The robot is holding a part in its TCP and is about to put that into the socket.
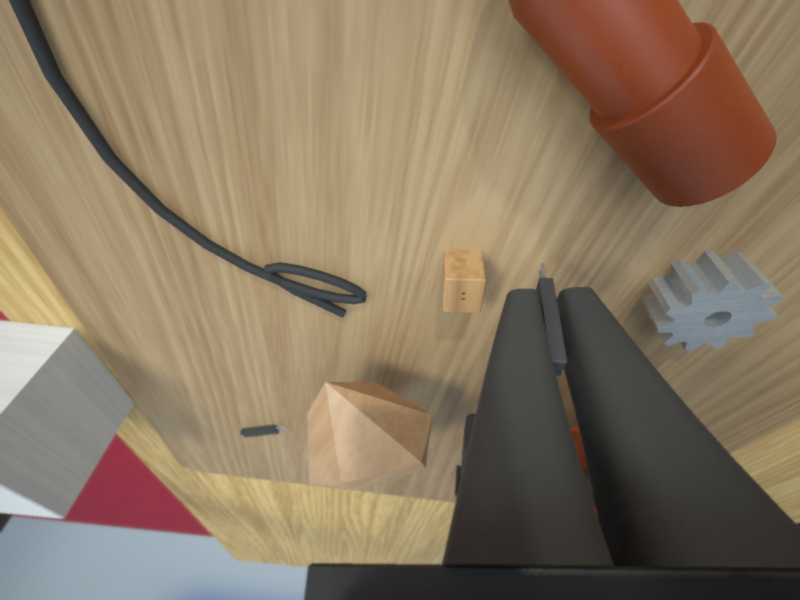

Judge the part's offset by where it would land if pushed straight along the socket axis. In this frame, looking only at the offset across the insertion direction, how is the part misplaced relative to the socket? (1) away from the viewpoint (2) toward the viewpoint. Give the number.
2

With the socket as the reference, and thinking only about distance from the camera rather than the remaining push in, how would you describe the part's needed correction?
Further from the camera

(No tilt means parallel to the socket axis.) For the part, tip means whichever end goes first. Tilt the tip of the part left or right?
Left

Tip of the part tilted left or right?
Right

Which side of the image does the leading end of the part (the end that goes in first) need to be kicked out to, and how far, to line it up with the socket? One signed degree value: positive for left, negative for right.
5°

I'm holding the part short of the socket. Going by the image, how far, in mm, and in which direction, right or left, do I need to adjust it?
24 mm, left
